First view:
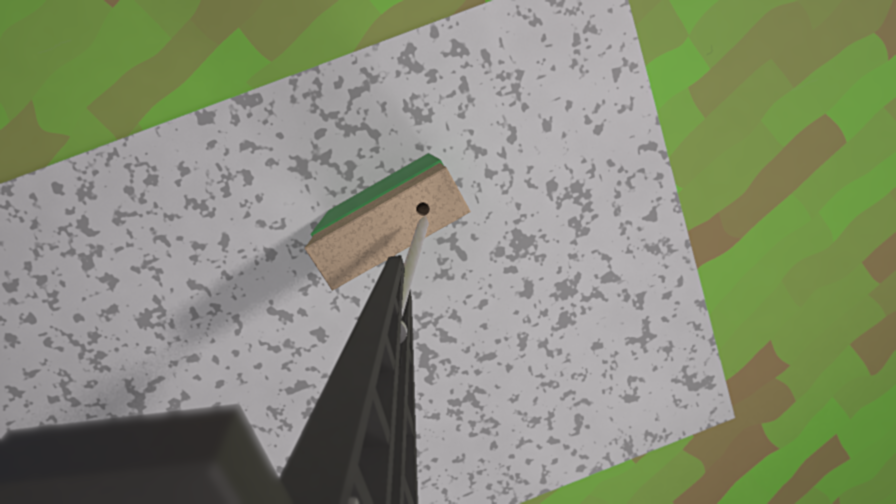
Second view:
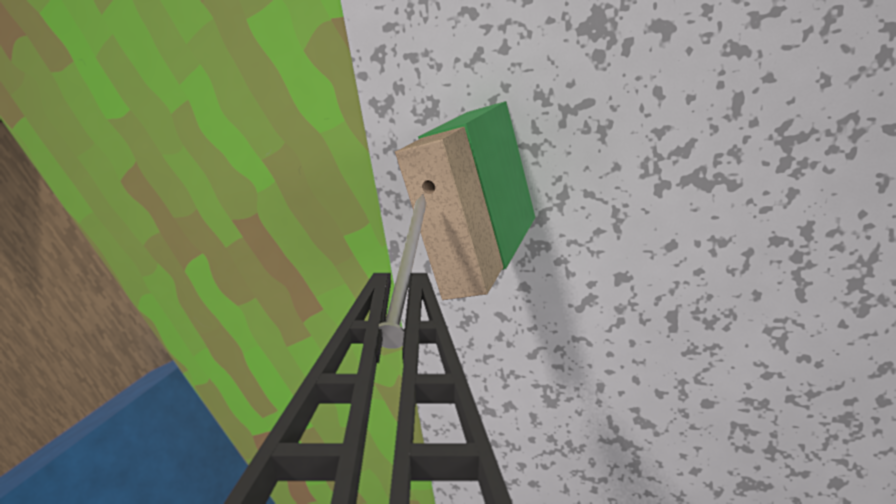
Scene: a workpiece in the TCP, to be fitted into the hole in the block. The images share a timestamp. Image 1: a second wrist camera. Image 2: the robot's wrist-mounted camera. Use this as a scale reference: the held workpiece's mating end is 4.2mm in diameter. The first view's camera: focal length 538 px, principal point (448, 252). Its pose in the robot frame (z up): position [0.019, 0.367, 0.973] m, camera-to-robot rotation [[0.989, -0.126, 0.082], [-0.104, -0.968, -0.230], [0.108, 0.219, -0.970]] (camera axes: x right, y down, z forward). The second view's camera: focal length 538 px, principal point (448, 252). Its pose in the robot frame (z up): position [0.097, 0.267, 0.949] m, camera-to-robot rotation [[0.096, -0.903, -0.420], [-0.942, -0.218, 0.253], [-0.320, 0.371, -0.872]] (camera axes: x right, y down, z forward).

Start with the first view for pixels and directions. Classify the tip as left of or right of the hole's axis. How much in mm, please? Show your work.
Tip at (425, 216), hole at (422, 209)
Gap along the axis ≈ 10.3 mm
Pushed straight in, it lands at (423, 212)
Its miss has a component of 0.8 px right
Scale that way ≈ 2.42 px/mm
Offset = 0.8 / 2.42 = 0.3 mm
Answer: 0.3 mm right
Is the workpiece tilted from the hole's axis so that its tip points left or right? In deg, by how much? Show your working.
Tip at (425, 216)
30 mm back along its center line: (414, 253)
If it were straight, that would be at (431, 230)
The difference has a component of 17.2 px left
At about 2.91 px/mm, that's 17.2 / 2.91 = 5.9 mm
Its rear end leans asin(5.9 / 30) = 11° that way, so its tip points right
Answer: 11° right
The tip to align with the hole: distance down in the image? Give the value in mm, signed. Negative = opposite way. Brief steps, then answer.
Tip at (425, 216), hole at (422, 209)
Gap along the axis ≈ 10.3 mm
Pushed straight in, it lands at (423, 212)
Its miss has a component of 3.6 px down in the image
Scale that way ≈ 2.41 px/mm
Offset = 3.6 / 2.41 = 1.5 mm
Answer: -1.5
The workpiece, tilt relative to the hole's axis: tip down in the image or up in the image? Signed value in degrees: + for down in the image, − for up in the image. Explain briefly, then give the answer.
Tip at (425, 216)
30 mm back along its center line: (414, 253)
If it were straight, that would be at (431, 230)
The difference has a component of 23.4 px down in the image
At about 2.86 px/mm, that's 23.4 / 2.86 = 8.2 mm
Its rear end leans asin(8.2 / 30) = 16° that way, so its tip points up in the image
Answer: -16
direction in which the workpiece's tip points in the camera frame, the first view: [0.09, -0.48, 0.87]
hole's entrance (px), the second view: (428, 187)
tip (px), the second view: (423, 194)
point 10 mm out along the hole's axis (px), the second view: (419, 193)
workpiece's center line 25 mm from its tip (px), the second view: (414, 232)
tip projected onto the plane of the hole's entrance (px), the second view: (432, 187)
